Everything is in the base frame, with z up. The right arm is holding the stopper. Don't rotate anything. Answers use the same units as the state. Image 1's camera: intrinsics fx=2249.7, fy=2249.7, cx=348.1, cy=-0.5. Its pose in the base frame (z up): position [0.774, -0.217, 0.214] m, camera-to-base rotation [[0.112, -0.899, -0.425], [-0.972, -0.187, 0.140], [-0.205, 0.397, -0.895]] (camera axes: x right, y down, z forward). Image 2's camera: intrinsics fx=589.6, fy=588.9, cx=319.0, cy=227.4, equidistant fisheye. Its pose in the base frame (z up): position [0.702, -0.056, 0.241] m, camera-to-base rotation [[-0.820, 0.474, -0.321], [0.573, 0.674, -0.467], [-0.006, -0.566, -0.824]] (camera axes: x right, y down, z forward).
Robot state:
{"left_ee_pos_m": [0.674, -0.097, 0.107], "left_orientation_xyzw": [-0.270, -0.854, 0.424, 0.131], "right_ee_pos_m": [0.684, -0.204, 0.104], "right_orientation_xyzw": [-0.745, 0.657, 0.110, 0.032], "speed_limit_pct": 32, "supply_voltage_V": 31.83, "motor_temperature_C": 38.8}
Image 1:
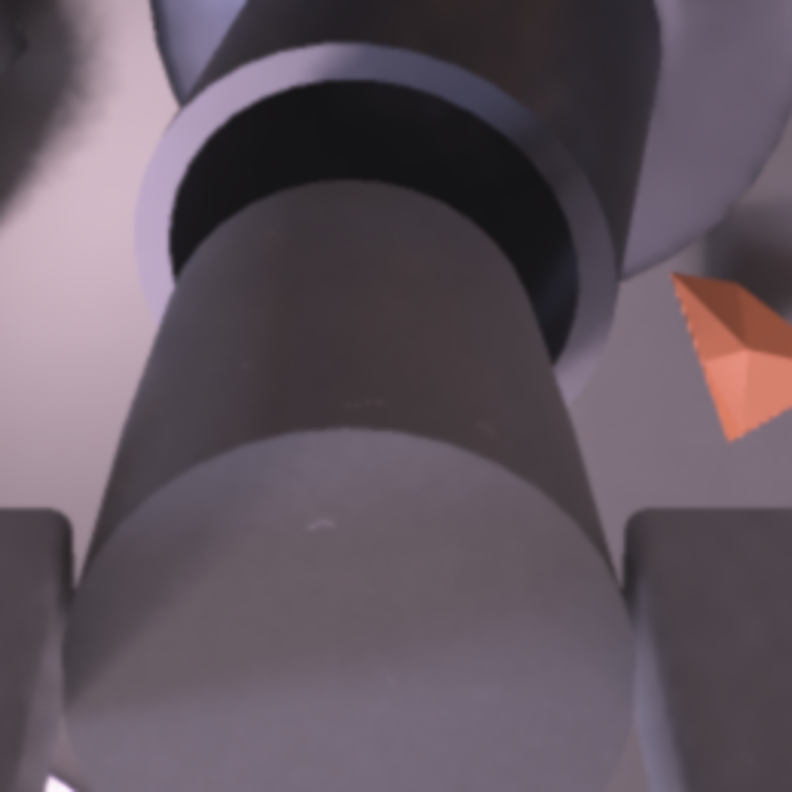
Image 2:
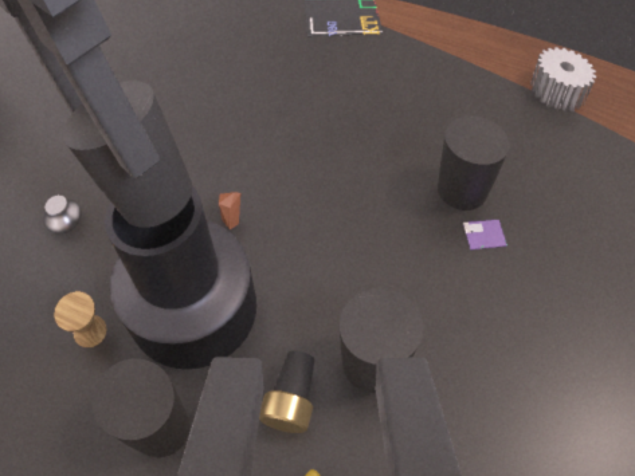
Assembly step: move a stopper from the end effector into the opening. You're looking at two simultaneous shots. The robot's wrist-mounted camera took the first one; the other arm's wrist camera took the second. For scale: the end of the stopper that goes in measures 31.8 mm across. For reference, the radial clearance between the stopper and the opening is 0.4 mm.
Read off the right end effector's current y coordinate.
-0.204

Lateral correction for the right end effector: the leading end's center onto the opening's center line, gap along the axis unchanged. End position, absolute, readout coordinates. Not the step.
[0.688, -0.204, 0.104]
